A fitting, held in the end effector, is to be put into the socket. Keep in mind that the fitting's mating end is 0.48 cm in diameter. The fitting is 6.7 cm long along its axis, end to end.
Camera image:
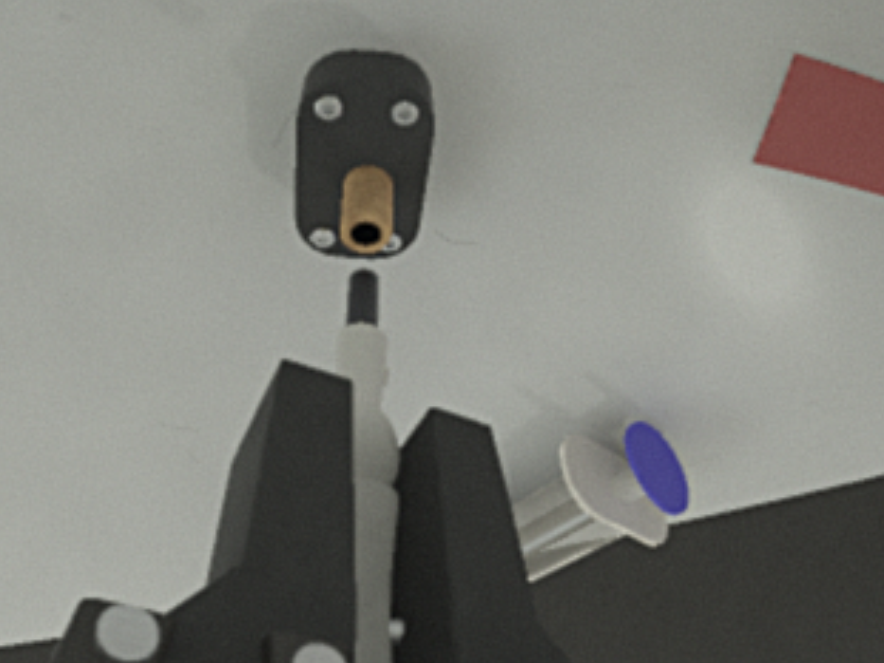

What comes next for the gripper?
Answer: It's lined up and straight, so slide it straight in.

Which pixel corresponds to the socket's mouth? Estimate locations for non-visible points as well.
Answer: (366, 234)

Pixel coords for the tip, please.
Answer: (364, 279)

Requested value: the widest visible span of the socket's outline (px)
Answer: 33

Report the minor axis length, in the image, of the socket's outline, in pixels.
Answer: 26

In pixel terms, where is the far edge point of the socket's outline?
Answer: (365, 246)

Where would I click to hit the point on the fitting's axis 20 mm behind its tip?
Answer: (359, 376)

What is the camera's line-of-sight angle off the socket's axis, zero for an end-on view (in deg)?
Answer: 38

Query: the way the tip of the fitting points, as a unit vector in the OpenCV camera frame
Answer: [0.03, -0.85, 0.52]

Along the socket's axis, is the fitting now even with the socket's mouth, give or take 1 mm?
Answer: no

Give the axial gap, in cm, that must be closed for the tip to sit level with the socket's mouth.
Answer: 1.2 cm

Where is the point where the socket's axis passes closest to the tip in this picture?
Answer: (364, 279)

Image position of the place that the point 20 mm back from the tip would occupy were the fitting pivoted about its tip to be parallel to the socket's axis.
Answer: (359, 376)

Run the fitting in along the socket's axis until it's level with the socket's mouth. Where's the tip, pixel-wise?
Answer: (366, 234)
